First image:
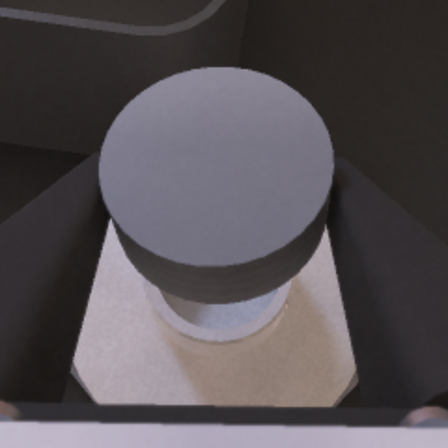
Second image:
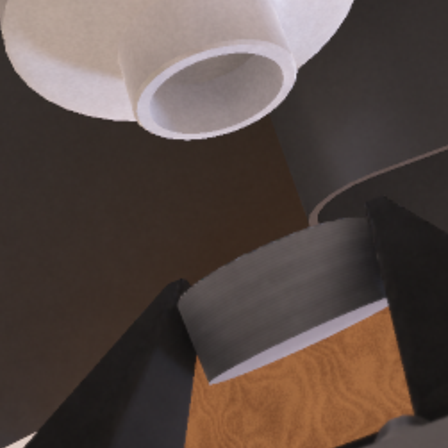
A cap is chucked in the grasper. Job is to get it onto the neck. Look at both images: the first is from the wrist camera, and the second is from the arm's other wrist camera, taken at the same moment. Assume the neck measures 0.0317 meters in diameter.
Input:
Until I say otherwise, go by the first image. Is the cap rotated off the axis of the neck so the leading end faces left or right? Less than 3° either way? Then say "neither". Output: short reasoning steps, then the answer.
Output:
Leading end at x=221, y=203
10 mm back along its center line: x=217, y=171
If it were straight, that would be at x=221, y=178
The difference has a component of 4.5 px left
At about 6.53 px/mm, that's 4.5 / 6.53 = 0.7 mm
Its rear end leans asin(0.7 / 10) = 4° that way, so its leading end points right
=> Right

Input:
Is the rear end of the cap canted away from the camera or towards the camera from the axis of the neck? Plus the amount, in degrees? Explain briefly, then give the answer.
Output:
Leading end at x=221, y=203
10 mm back along its center line: x=217, y=171
If it were straight, that would be at x=221, y=178
The difference has a component of 7.4 px away from the camera
At about 5.98 px/mm, that's 7.4 / 5.98 = 1.2 mm
Its rear end leans asin(1.2 / 10) = 7° that way, so its leading end points towards the camera
=> Away, 7°

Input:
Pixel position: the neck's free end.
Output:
x=218, y=265

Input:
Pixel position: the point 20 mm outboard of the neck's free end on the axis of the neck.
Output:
x=219, y=232

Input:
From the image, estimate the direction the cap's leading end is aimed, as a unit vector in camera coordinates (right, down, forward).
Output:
[0.03, 0.58, 0.81]

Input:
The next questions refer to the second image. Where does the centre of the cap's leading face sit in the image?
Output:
x=273, y=263

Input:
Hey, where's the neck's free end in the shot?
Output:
x=217, y=96

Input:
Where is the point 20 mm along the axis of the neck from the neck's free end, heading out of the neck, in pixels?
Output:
x=249, y=189

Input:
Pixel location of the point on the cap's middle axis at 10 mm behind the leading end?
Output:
x=297, y=317

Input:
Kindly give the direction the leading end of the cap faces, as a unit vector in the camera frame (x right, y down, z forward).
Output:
[-0.41, -0.88, 0.24]

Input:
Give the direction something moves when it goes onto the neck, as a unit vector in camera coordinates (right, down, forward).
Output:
[-0.32, -0.88, 0.35]

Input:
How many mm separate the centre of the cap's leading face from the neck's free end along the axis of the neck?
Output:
34.4 mm

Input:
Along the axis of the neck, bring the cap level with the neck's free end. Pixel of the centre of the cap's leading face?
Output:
x=217, y=96

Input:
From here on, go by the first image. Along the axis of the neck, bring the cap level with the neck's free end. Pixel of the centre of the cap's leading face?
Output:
x=219, y=265

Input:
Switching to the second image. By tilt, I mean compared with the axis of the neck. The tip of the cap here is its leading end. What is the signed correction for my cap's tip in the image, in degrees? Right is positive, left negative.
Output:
5°
